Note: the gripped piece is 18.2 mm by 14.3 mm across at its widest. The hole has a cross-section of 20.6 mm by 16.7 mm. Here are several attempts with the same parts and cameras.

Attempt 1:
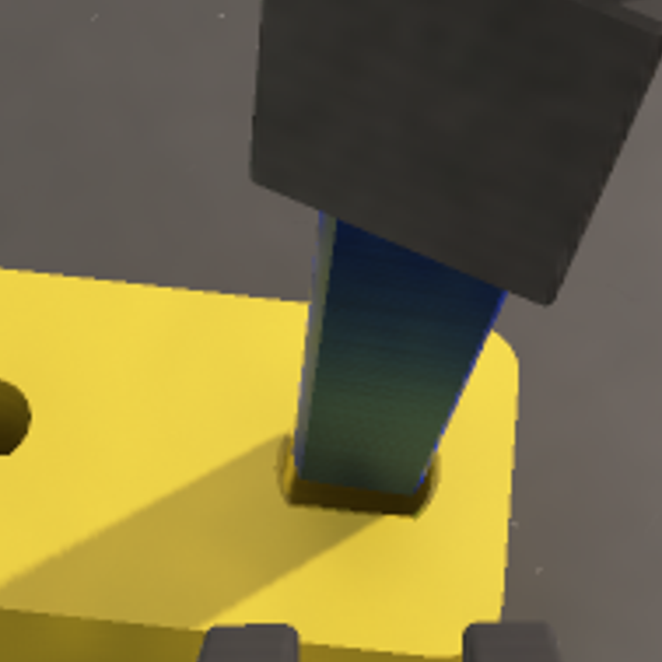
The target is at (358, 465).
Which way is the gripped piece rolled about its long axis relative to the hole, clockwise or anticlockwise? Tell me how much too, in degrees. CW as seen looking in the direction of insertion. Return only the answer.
0°

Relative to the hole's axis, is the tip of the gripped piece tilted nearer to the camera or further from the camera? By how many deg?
11° further

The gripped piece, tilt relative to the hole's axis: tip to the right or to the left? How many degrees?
4° left
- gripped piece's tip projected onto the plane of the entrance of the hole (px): (361, 465)
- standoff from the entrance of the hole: 4.3 mm

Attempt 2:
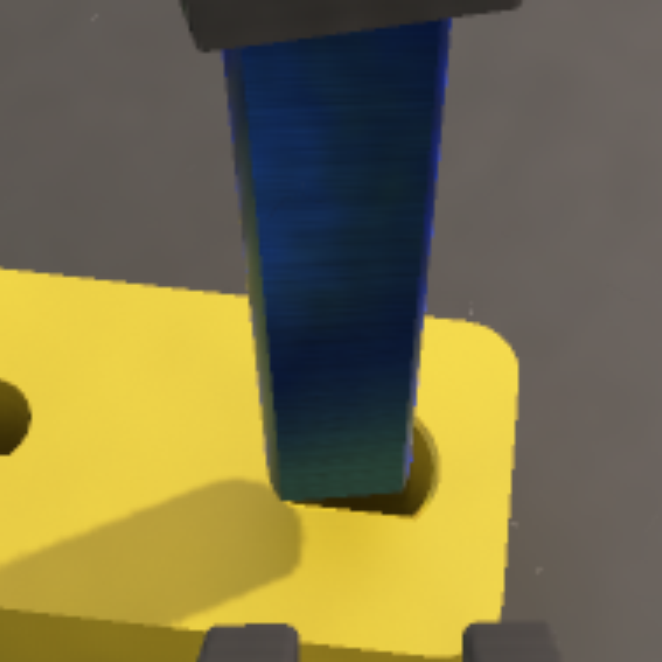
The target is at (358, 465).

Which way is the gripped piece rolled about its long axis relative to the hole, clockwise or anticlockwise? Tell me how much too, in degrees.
12° anticlockwise

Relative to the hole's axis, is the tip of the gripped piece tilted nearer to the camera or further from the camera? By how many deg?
0°

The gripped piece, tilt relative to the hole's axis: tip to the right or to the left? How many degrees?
0°
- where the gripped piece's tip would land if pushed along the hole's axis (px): (339, 497)
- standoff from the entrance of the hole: 10.7 mm

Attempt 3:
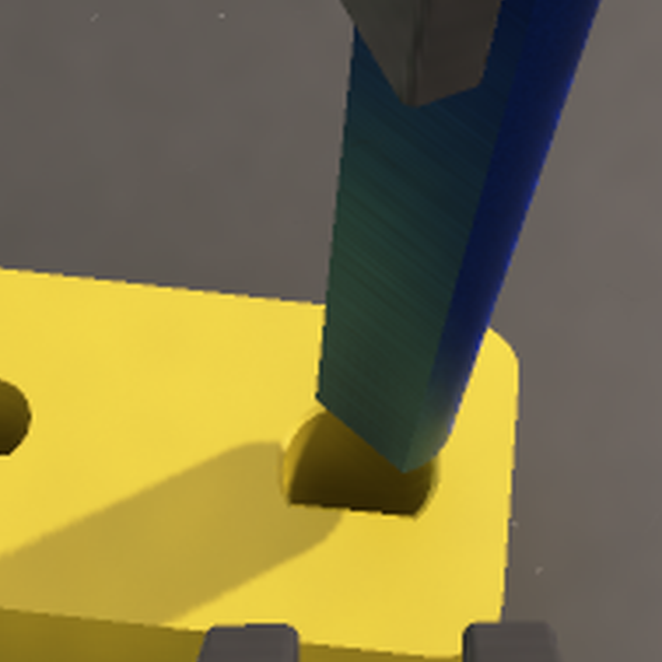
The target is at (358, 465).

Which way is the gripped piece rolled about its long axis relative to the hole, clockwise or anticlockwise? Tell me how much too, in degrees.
34° clockwise

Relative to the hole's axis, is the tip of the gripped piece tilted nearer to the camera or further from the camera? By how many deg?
6° further

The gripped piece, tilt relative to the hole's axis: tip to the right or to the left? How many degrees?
4° left
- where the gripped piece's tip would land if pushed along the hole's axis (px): (382, 452)
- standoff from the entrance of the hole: 11.8 mm

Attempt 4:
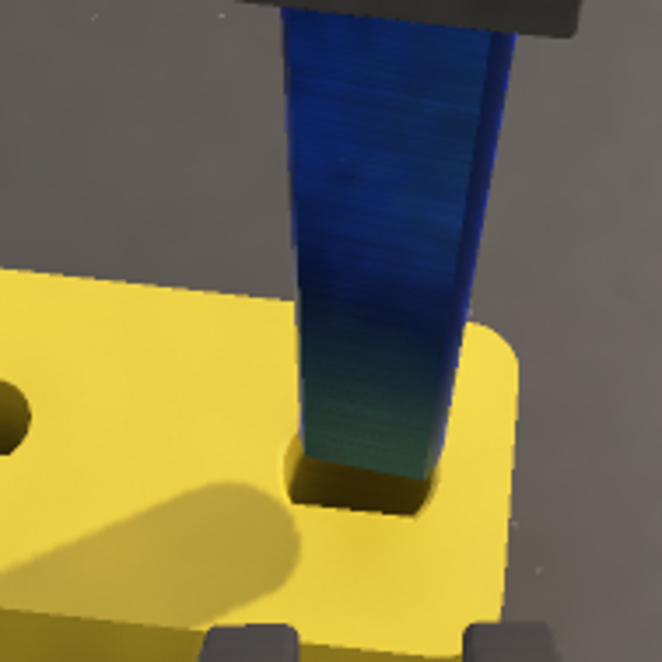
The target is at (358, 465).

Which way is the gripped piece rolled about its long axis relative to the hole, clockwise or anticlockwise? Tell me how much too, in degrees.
5° clockwise

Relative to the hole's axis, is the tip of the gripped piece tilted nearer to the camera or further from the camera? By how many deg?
3° further

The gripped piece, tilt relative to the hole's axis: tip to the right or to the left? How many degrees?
1° left
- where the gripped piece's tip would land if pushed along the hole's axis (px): (370, 484)
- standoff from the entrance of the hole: 14.4 mm

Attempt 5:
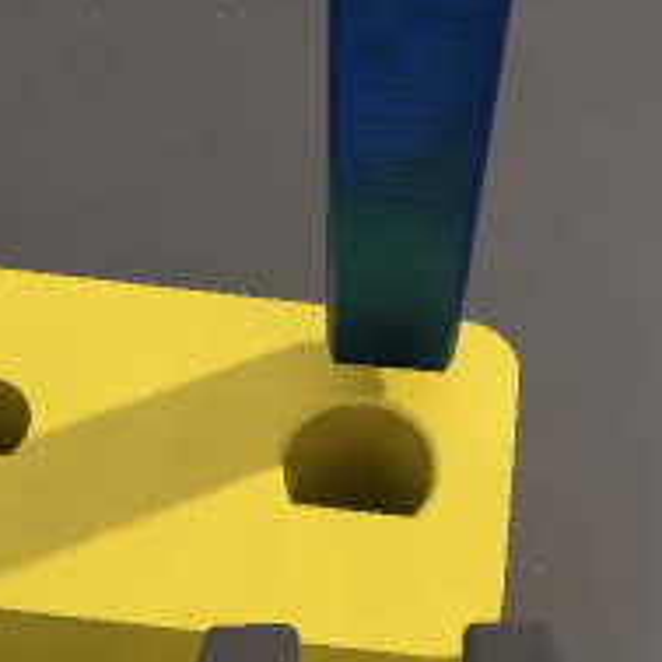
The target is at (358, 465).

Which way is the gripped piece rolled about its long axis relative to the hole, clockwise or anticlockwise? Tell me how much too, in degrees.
2° anticlockwise

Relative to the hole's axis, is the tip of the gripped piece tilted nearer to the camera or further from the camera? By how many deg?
0°

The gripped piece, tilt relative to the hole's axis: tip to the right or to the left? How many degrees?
1° left
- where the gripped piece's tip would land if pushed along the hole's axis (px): (390, 367)
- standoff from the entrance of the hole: 8.0 mm

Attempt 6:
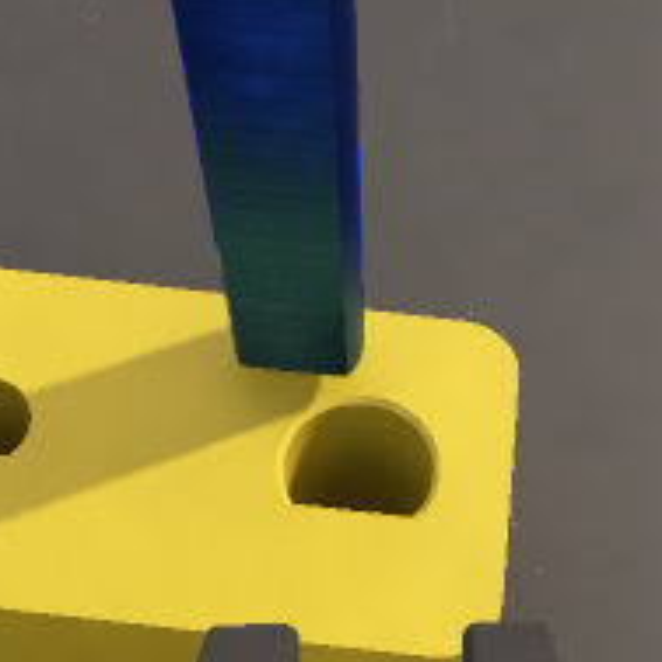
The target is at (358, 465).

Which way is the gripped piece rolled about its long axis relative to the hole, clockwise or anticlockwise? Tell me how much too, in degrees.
0°

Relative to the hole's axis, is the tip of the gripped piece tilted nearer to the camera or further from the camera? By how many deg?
0°

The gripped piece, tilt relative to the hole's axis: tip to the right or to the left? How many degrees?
2° right
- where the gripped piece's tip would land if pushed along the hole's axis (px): (300, 357)
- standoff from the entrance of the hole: 4.5 mm

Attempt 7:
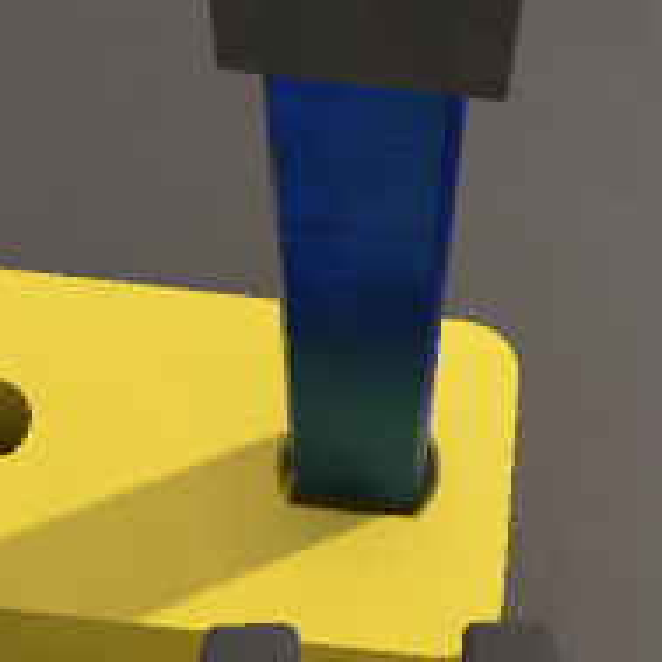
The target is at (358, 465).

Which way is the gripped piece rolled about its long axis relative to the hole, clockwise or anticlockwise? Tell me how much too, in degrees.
0°

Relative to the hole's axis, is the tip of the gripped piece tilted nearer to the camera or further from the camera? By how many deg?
0°

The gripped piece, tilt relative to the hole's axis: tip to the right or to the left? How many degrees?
0°
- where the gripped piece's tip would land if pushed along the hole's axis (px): (358, 465)
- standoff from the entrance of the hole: 0.1 mm

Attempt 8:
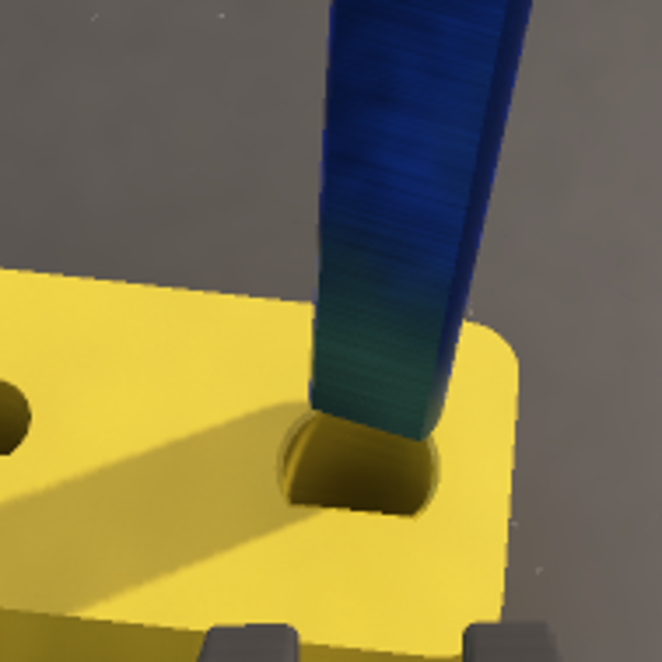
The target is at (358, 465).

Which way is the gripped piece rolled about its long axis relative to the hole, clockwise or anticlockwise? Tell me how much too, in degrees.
10° clockwise

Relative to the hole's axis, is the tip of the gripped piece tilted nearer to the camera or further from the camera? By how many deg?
2° nearer

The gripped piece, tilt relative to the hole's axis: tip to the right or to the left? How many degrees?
3° left
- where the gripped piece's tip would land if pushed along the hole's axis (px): (375, 427)
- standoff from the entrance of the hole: 8.9 mm
